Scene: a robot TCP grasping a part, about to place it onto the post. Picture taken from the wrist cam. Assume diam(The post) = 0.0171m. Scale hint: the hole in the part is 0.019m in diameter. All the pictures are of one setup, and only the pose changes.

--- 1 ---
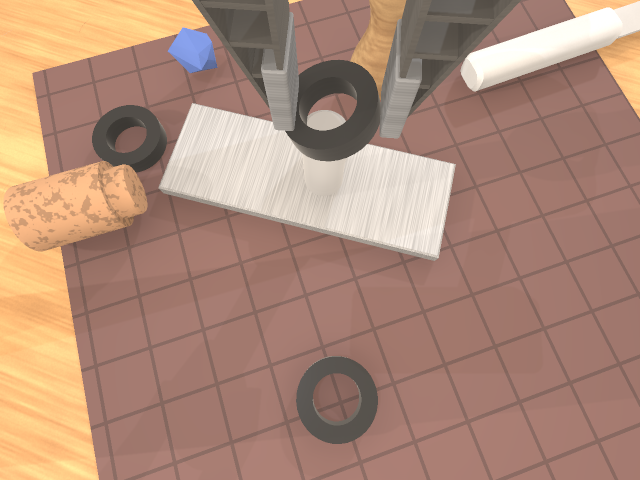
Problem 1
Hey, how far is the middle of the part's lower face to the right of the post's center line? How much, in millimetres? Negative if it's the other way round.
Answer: 3
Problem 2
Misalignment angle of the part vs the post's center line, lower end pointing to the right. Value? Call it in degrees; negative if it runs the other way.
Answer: 16
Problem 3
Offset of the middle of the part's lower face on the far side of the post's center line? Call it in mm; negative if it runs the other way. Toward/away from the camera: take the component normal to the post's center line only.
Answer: 1
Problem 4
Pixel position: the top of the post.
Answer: (324, 128)
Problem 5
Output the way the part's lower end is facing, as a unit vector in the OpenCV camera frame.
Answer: [0.27, 0.26, 0.93]

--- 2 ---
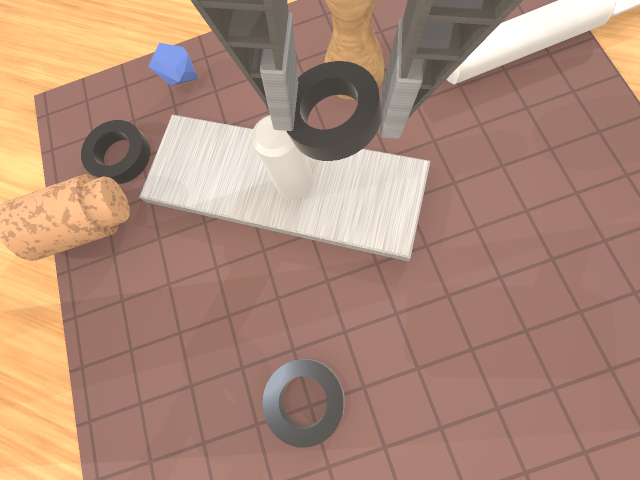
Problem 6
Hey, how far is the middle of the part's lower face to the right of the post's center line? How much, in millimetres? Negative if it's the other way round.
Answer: 21
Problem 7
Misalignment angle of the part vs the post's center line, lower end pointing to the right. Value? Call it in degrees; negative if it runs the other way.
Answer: 8
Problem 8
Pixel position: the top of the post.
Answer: (273, 132)
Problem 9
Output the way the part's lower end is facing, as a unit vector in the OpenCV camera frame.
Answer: [0.26, 0.30, 0.92]

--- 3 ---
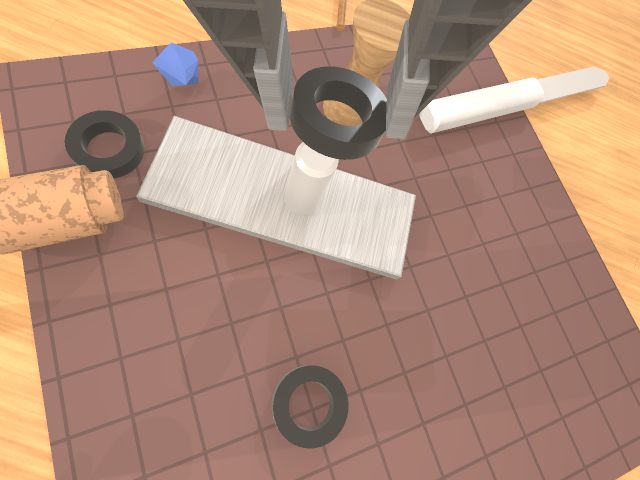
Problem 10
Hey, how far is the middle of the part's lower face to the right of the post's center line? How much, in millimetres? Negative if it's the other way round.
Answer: 2
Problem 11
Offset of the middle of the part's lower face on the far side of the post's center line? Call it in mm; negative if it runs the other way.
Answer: 1
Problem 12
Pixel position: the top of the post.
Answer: (318, 155)
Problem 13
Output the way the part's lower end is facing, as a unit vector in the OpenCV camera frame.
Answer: [-0.24, 0.44, 0.87]

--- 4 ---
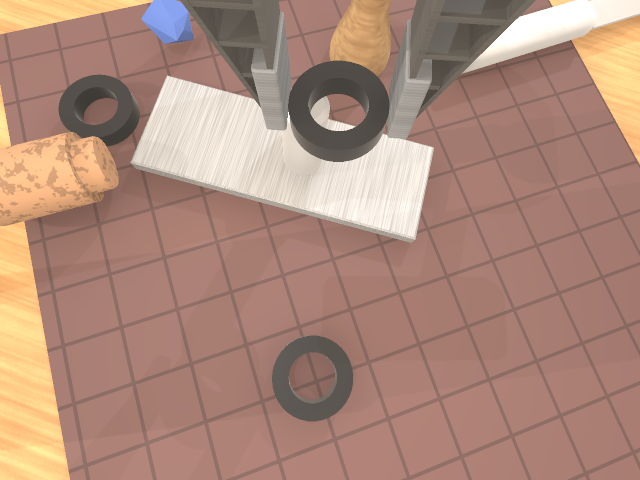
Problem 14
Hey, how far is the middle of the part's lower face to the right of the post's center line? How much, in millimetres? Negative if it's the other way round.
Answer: 11
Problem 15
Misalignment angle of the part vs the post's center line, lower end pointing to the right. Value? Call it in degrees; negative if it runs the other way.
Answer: 4
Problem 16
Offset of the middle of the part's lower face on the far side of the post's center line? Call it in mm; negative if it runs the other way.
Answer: -5
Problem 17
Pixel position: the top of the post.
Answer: (305, 103)
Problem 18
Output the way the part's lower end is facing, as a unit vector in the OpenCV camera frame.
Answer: [0.00, 0.24, 0.97]

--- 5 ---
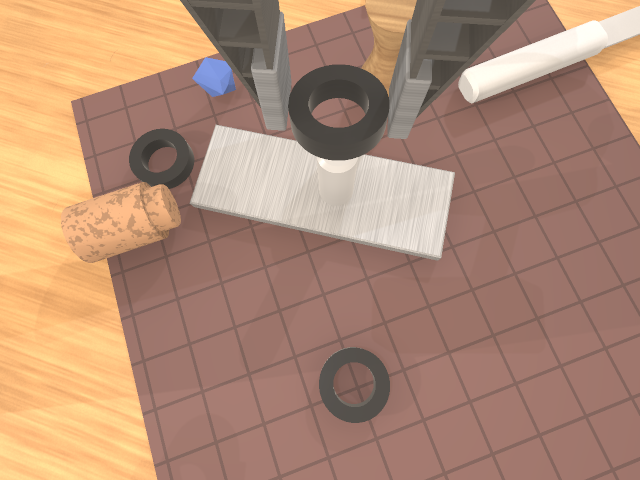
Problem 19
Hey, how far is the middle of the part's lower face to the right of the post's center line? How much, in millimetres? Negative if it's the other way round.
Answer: 0
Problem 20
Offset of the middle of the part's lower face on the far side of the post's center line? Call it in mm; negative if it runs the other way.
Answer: -2
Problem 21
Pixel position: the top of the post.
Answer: (337, 151)
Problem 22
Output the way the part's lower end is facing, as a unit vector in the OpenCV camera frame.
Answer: [0.03, 0.37, 0.93]

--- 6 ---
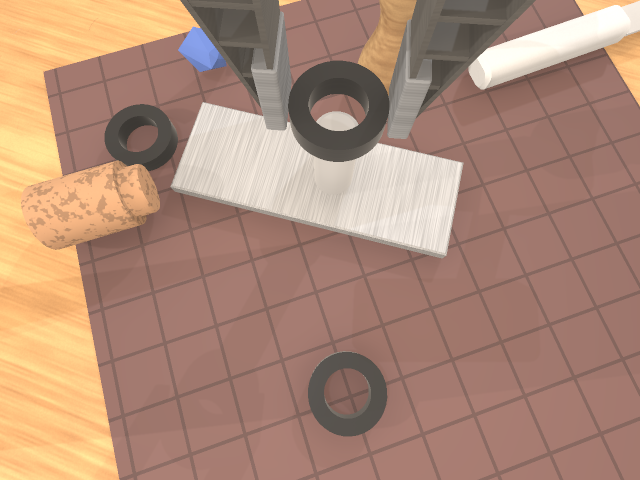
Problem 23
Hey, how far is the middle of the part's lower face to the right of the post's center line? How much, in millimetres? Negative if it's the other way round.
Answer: 0
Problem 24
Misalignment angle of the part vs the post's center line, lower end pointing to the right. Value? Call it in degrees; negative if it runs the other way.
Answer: 0
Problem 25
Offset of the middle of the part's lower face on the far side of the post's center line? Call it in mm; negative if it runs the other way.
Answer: 0
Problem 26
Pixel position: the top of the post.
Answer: (336, 129)
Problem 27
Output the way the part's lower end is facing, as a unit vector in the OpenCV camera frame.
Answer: [0.00, 0.24, 0.97]

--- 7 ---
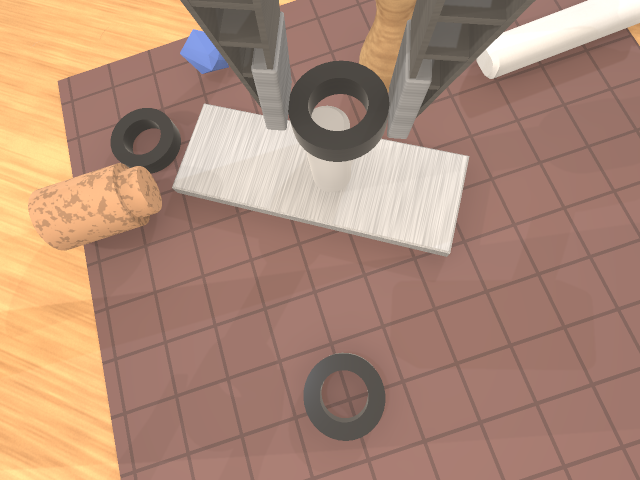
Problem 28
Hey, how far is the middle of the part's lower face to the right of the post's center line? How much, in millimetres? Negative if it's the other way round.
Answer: 5
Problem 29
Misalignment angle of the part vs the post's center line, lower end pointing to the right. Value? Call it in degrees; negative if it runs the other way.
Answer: 0
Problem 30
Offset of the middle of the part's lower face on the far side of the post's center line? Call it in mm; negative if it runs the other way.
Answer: 0
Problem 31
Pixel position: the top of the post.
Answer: (325, 124)
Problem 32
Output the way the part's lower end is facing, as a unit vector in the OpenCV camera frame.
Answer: [0.09, 0.25, 0.96]
